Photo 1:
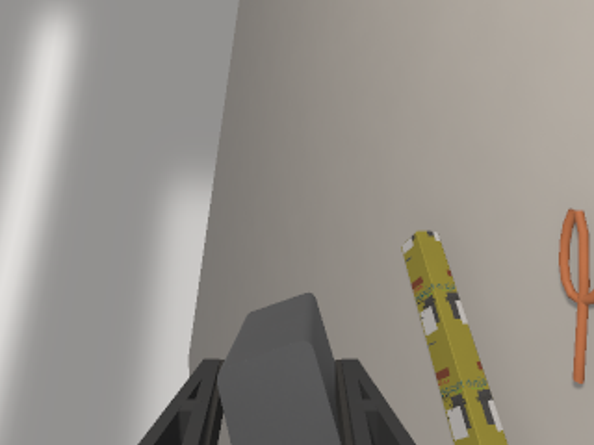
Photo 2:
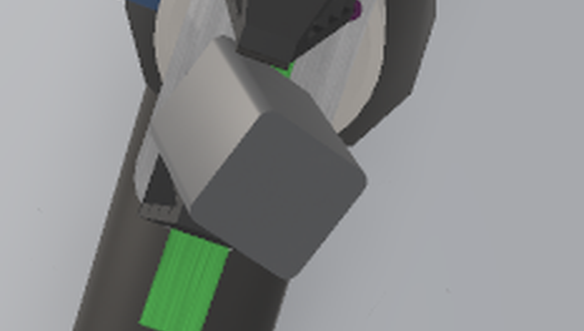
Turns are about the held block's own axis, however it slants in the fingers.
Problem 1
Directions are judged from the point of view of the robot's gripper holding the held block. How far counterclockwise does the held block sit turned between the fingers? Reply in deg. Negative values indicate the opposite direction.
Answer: +18
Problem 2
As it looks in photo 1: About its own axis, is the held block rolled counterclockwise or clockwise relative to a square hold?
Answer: counterclockwise
